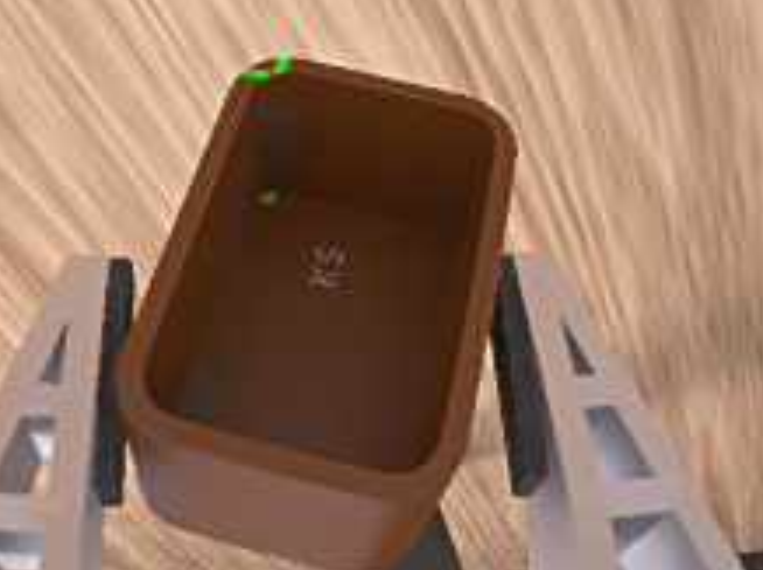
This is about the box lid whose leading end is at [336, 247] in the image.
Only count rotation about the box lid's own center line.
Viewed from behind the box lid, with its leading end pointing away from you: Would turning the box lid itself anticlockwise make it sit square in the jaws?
No
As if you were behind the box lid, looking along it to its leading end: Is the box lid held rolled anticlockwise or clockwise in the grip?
Anticlockwise
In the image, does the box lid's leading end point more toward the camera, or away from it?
Toward
